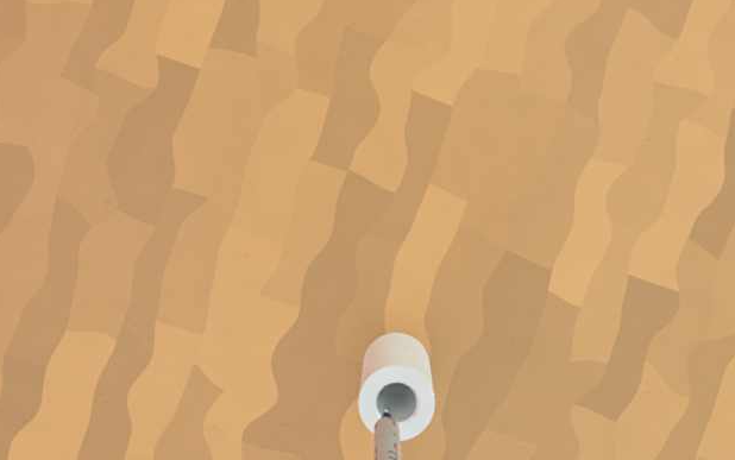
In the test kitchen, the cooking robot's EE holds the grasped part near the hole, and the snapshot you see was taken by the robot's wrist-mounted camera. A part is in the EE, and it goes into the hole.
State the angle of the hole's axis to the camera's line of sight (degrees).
21 degrees

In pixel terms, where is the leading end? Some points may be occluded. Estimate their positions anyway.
(386, 410)

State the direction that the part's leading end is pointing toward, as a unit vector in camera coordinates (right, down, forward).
[-0.02, 0.00, 1.00]

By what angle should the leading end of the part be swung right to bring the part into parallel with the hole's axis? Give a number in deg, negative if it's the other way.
+1

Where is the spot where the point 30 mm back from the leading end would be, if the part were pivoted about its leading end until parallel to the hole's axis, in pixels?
(385, 451)

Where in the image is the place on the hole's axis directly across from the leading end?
(396, 405)

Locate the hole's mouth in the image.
(396, 403)

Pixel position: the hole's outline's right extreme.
(417, 403)

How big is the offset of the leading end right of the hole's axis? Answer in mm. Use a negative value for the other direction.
-3.4

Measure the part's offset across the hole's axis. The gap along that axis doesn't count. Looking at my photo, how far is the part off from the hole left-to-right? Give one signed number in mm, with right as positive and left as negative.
-3.4 mm

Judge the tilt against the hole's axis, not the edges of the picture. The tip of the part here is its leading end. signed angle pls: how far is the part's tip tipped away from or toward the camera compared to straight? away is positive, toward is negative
+2°

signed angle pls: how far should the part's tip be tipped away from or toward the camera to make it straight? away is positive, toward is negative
-2°

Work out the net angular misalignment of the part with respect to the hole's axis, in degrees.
2 degrees
